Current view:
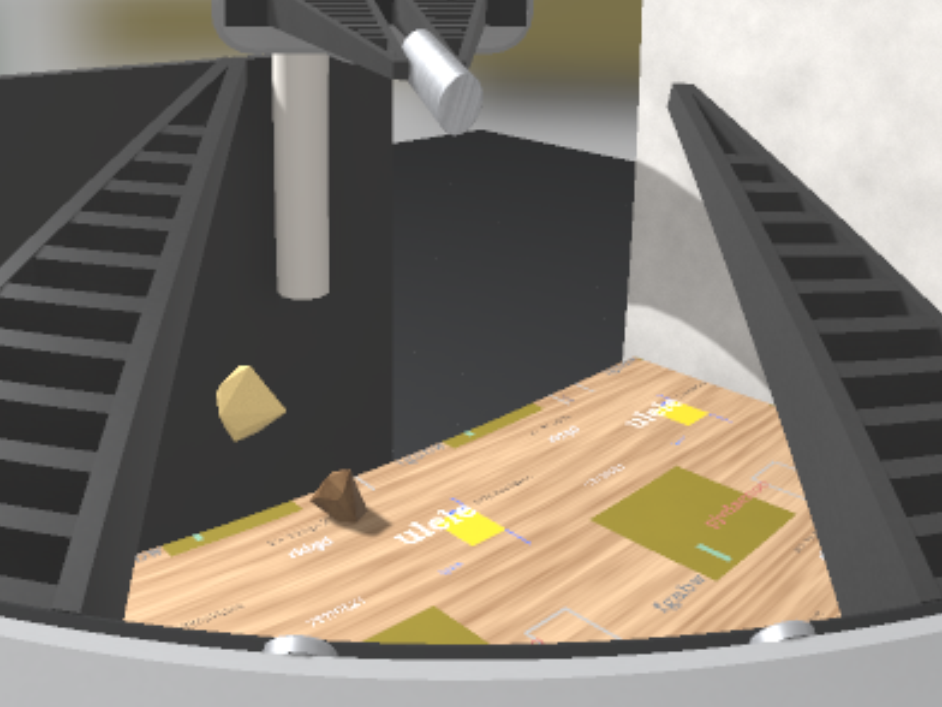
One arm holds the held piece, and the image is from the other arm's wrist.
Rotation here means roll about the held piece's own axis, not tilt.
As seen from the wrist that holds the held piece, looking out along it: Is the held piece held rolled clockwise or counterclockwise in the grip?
counterclockwise

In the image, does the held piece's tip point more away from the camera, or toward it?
toward

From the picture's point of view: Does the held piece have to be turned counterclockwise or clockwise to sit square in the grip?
counterclockwise

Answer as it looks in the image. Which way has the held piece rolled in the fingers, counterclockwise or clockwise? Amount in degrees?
clockwise, 14°

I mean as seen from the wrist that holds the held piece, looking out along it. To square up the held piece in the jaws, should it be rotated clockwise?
yes
